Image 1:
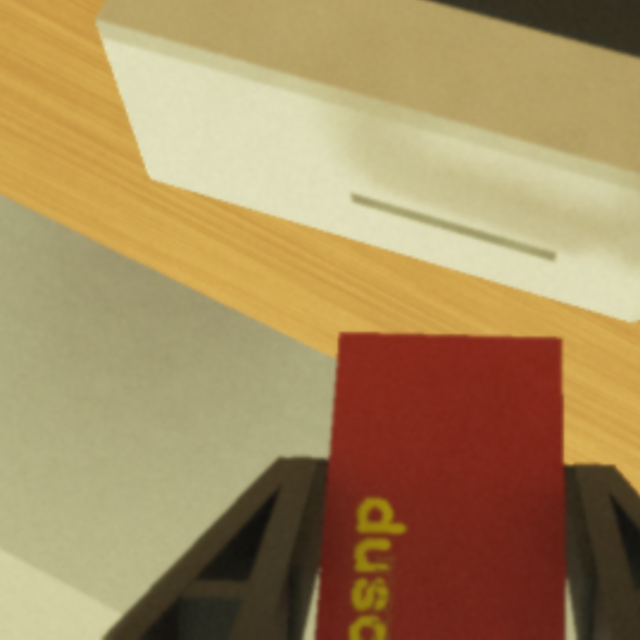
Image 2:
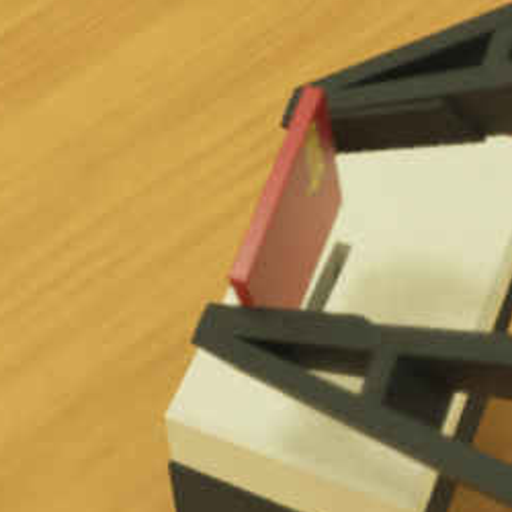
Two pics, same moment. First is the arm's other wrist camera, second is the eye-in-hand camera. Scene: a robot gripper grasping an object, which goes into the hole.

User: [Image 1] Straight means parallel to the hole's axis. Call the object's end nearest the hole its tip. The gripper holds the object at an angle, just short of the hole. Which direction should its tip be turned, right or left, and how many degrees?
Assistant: Right, 16 degrees
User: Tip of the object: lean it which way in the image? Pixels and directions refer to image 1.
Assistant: Right
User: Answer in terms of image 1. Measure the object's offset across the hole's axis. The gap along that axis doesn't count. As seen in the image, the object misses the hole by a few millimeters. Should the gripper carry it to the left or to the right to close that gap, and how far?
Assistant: To the left, 3.9 mm
